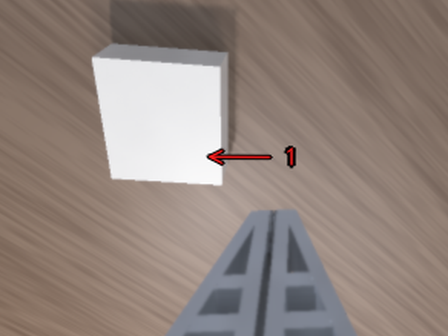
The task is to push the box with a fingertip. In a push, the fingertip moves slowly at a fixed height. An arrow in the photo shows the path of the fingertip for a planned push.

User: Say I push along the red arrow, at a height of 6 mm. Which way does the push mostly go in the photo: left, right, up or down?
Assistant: left

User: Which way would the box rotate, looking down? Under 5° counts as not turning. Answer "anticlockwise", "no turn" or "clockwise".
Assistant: clockwise
